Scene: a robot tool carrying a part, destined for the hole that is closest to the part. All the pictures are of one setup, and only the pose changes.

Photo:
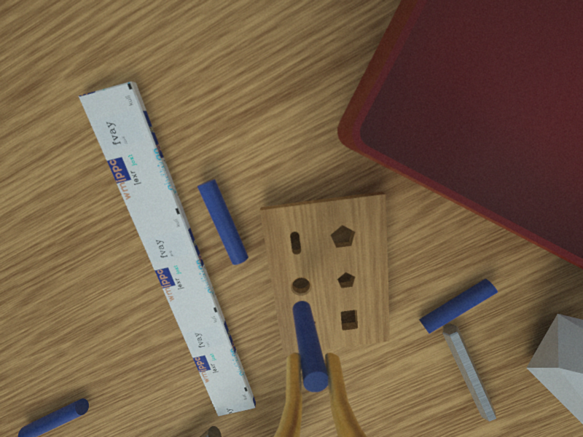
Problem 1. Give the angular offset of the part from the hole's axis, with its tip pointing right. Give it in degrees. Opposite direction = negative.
-2.8

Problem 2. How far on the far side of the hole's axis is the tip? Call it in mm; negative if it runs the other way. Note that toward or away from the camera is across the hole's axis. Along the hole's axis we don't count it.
4

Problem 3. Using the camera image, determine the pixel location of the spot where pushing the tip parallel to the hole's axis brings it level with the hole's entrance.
[300, 295]

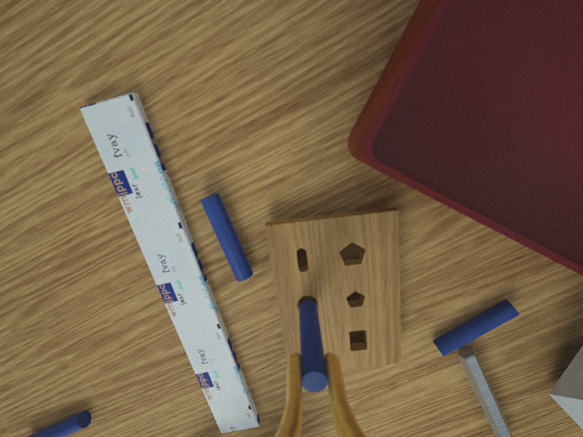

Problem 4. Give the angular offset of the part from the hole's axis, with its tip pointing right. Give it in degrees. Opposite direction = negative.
0.0

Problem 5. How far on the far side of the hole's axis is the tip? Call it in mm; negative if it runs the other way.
0

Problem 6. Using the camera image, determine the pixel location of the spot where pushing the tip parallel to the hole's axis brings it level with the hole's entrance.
[307, 304]

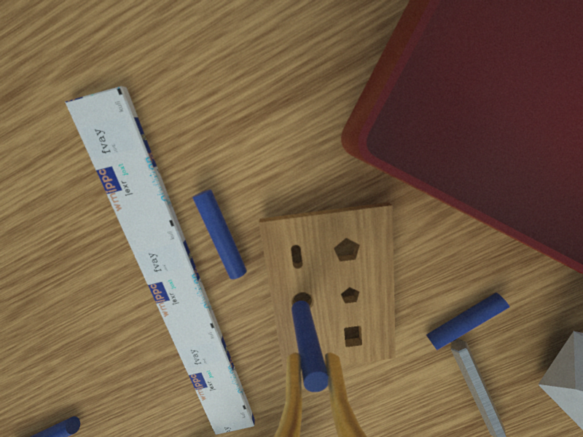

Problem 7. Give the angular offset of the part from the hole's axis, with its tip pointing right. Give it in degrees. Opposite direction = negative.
-3.6

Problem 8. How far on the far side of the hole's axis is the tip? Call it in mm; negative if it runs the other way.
2

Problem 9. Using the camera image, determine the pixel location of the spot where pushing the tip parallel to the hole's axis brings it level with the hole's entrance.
[300, 305]

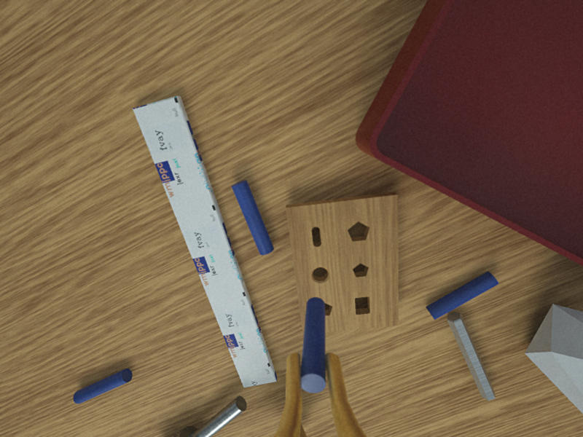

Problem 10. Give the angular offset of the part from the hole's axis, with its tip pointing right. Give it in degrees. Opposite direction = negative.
5.9

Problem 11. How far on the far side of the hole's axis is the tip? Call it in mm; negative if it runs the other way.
-3

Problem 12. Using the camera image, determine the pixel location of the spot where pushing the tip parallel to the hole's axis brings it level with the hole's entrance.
[311, 271]

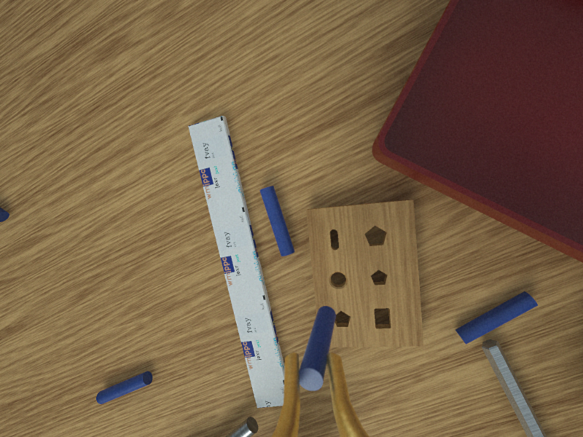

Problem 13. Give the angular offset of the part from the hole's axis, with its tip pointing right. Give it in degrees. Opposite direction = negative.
4.3

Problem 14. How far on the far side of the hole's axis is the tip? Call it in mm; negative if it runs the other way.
6

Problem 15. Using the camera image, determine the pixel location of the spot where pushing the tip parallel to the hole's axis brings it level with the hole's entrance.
[329, 290]

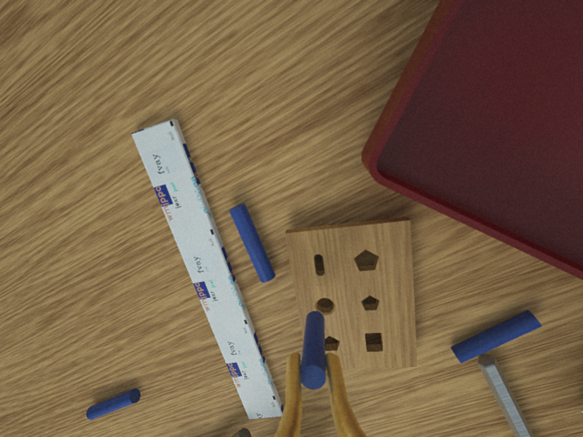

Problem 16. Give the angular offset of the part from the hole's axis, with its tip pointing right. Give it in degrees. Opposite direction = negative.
-1.5

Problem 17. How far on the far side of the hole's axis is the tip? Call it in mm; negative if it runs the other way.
-1

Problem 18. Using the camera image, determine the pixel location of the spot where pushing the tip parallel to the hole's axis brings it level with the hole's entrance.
[316, 302]
